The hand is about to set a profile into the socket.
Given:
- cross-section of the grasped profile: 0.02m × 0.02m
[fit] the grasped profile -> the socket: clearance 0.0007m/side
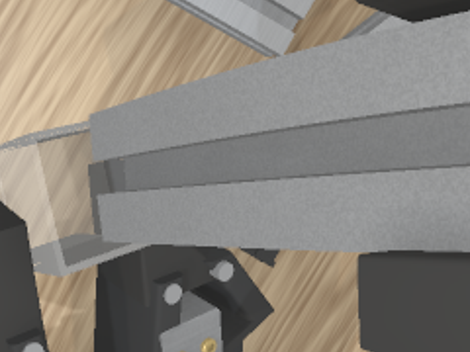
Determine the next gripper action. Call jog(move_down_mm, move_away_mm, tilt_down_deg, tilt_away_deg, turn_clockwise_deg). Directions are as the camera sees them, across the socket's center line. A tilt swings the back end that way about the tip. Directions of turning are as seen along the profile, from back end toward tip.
jog(2.0, -4.2, 0, 0, -7)

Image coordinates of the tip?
(147, 171)

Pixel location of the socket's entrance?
(104, 188)

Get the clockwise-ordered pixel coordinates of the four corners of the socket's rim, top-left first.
(36, 140), (143, 117), (166, 231), (66, 267)

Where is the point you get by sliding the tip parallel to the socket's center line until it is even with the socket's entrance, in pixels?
(123, 174)
